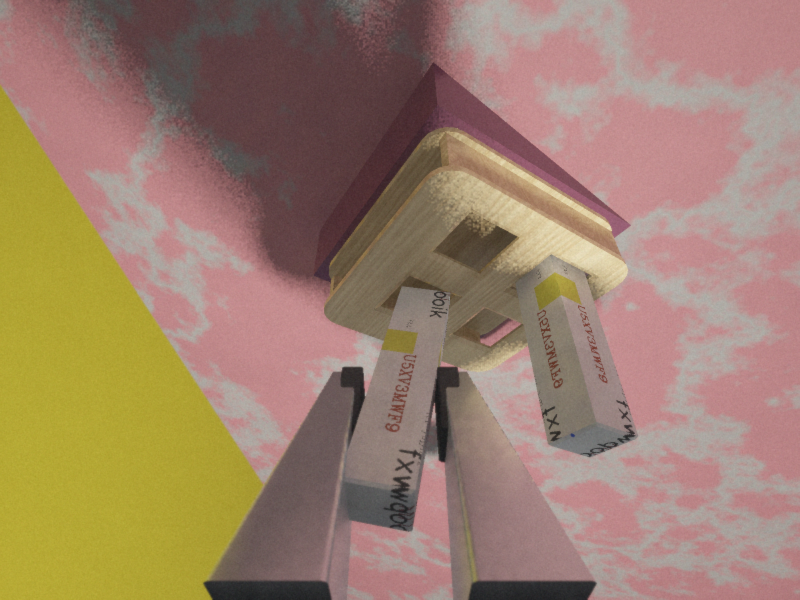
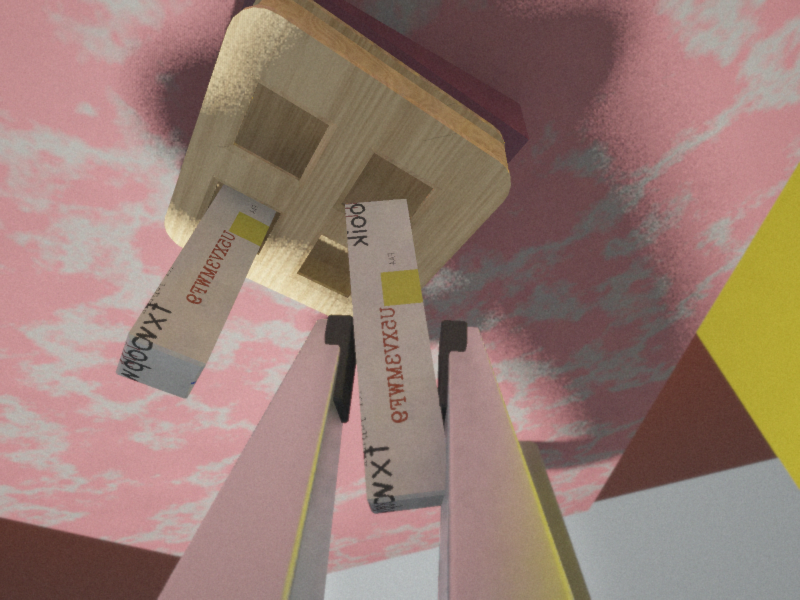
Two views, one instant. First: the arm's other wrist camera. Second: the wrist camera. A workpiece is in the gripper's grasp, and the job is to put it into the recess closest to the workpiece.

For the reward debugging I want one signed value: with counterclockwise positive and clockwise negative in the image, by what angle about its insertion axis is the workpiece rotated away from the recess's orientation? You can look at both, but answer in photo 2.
32°
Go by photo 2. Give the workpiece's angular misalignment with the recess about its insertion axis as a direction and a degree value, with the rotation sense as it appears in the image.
anticlockwise 32 deg
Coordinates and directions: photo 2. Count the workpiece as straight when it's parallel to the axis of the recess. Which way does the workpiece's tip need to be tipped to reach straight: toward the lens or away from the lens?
Away from the lens, by 13°.
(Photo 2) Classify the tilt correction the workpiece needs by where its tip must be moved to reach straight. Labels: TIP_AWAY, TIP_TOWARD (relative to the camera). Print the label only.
TIP_AWAY
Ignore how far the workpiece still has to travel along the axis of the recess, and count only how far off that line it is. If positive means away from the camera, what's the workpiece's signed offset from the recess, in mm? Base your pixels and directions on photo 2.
+4.0 mm
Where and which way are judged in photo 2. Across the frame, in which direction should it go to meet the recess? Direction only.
right
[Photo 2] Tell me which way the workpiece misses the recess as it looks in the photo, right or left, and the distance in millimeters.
Left, 1.6 millimeters
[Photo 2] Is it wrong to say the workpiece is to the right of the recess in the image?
Yes
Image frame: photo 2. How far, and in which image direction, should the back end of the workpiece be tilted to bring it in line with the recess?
13° to the left
